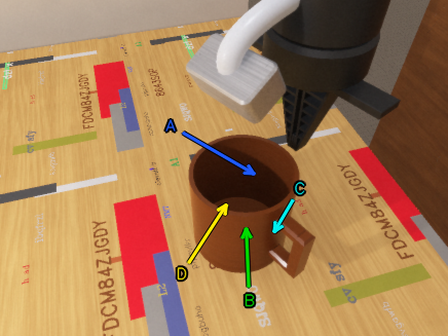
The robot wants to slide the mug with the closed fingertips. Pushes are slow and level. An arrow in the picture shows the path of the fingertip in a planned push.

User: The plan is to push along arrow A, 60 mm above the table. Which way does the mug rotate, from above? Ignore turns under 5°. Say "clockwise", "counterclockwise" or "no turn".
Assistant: clockwise
